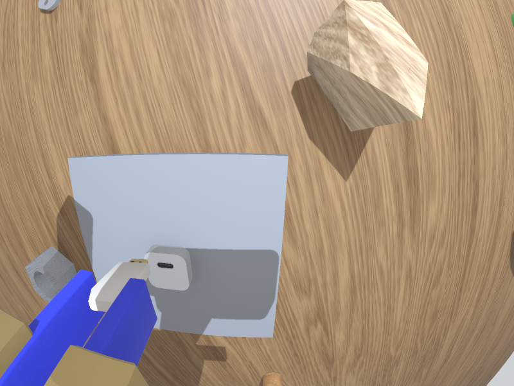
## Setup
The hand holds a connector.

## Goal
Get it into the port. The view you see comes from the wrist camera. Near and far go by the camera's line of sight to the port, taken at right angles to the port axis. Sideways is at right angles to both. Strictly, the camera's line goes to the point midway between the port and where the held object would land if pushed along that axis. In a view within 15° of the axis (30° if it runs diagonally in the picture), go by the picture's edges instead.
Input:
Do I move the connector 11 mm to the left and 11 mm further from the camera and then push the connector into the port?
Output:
No. That move goes the wrong way. Swing the connector's tail end 15.1° further from the camera, pivoting on its leading end. Shift the connector 11 mm to the right and 11 mm further from the camera. Then guide it straight in.

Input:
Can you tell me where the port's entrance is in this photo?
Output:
[165, 265]

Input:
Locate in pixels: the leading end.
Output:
[139, 261]

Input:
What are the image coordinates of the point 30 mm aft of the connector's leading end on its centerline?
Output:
[111, 295]

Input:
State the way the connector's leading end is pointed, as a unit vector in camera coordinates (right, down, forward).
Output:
[-0.15, -0.09, 0.98]

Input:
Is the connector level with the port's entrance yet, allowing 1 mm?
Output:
no

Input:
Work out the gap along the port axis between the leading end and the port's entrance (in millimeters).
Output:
20 mm
